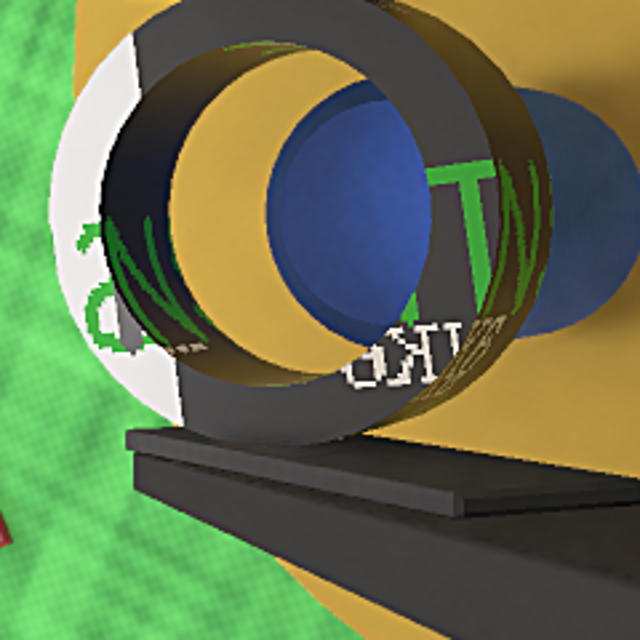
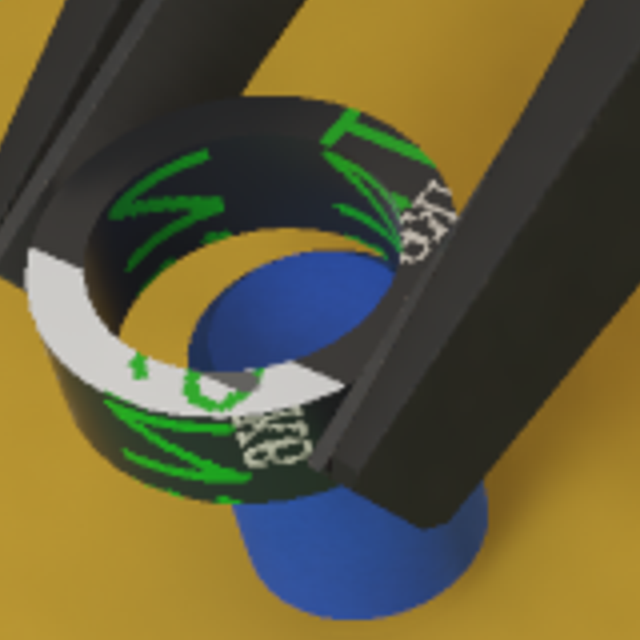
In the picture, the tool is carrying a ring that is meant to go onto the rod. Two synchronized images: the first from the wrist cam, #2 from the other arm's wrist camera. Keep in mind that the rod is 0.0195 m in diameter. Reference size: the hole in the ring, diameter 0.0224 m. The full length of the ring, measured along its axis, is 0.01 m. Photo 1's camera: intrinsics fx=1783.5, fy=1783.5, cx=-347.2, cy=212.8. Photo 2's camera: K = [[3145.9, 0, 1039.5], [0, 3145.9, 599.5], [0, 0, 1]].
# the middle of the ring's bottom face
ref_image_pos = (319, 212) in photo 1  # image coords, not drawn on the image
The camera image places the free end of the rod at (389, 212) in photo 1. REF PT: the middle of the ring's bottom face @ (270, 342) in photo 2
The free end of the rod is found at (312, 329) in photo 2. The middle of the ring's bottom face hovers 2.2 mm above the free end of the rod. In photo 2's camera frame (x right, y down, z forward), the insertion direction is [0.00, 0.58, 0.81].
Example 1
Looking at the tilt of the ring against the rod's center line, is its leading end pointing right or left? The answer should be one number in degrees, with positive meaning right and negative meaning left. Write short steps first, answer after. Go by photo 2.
Leading end at (270, 342)
10 mm back along its center line: (244, 252)
If it were straight, that would be at (242, 251)
The difference has a component of 1.3 px right
At about 14.42 px/mm, that's 1.3 / 14.42 = 0.1 mm
Its rear end leans asin(0.1 / 10) = 1° that way, so its leading end points left
Answer: -1
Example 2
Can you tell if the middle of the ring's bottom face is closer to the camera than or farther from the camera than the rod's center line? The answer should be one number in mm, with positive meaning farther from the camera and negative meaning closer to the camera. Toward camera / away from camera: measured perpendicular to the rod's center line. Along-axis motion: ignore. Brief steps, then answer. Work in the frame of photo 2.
Photo 2: leading end at (270, 342), rod at (312, 329)
Photo 1: leading end at (319, 212), rod at (389, 212)
Let g be the gap along the axis, d the offset away from photo 2's camera, and s the offset to the right in photo 2
s ≈ -3.2 mm
In photo 2 it looks -0.2 mm out along the axis: 0.67 g + 0.74 d + 0.01 s = -0.2
In photo 1 it looks 4.4 mm out along the axis: 0.36 g - 0.54 d - 0.76 s = 4.4
Solving: g = 2.2 mm, d = -2.2 mm
Answer: -2.2
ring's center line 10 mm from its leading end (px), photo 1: (255, 214)
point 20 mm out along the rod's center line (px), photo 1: (260, 212)
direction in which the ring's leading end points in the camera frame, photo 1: [0.69, -0.01, 0.73]
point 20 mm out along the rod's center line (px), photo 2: (259, 141)
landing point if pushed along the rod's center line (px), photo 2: (276, 361)
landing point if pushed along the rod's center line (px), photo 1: (332, 212)
